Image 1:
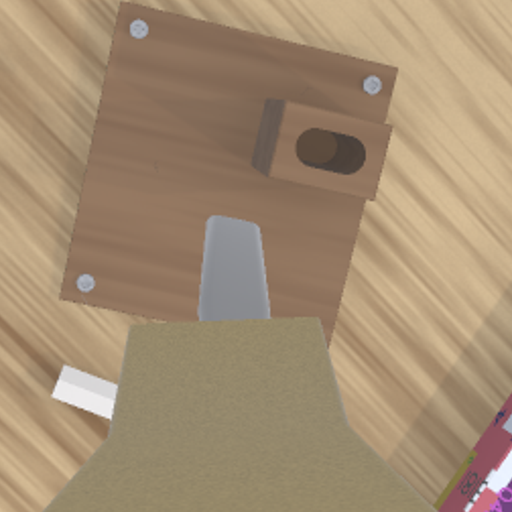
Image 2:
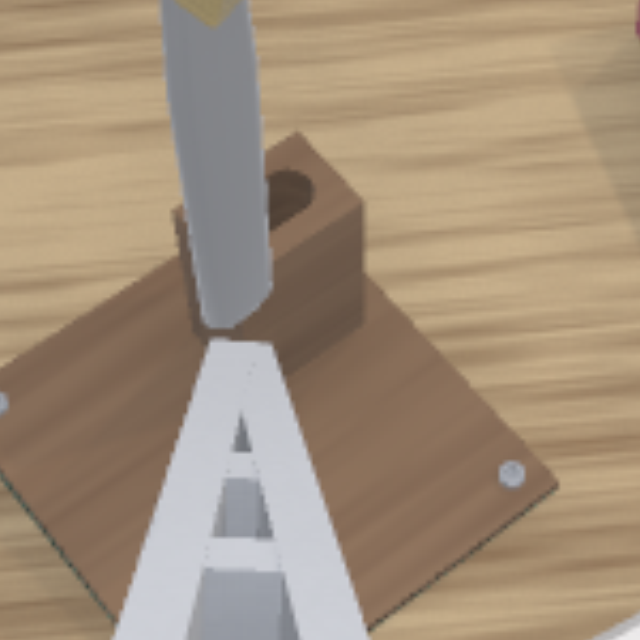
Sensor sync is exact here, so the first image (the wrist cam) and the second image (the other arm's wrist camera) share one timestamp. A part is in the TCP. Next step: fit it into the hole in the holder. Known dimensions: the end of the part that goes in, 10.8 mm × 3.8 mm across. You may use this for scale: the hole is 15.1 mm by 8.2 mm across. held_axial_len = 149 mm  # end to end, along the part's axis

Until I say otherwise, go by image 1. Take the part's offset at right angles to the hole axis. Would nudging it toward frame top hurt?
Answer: No
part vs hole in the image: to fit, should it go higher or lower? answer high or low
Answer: high
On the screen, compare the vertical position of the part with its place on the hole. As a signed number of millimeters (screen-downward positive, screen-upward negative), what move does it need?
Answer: -14 mm
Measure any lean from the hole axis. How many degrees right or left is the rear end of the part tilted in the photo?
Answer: 5° left.
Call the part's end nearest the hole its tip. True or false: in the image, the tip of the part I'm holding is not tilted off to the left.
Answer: True
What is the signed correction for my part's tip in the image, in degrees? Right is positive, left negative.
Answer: -5°
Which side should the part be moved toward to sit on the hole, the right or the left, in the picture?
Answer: right
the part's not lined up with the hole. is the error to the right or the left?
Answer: to the left
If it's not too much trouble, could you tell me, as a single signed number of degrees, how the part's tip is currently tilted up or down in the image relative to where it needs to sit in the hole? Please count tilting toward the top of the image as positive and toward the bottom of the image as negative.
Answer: +5°
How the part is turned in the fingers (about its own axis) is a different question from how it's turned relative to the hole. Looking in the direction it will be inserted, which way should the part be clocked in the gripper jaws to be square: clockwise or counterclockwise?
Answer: Counterclockwise
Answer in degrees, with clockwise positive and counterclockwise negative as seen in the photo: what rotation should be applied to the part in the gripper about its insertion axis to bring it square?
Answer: -14°
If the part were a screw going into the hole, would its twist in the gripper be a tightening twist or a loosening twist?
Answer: It would be a tightening twist of 14 degrees.
